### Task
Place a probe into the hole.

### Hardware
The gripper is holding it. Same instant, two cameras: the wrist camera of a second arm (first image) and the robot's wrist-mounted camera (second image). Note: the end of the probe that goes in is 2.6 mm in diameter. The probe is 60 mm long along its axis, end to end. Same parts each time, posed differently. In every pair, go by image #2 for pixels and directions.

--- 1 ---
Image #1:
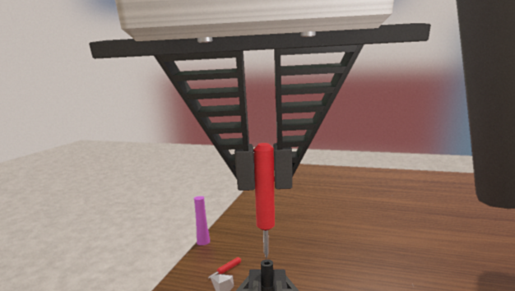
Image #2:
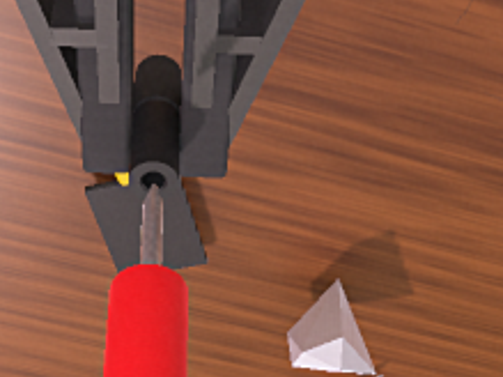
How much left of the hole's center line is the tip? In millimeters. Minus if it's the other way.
0

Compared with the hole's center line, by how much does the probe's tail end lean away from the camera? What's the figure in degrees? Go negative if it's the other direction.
0
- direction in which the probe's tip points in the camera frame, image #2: [0.03, -0.78, 0.63]

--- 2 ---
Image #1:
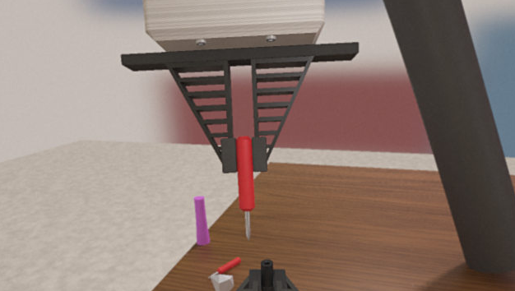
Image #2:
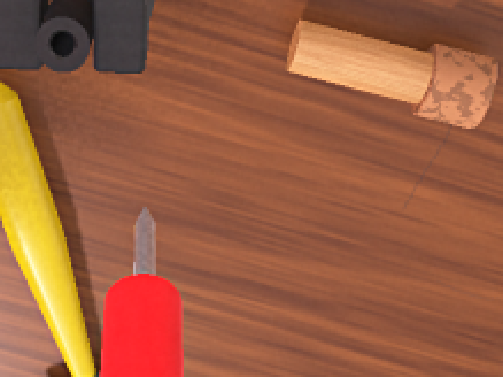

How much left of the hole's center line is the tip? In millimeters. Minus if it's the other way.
-14

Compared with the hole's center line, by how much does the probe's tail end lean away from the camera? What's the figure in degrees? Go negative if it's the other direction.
14
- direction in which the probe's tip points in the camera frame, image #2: [0.01, -0.72, 0.70]
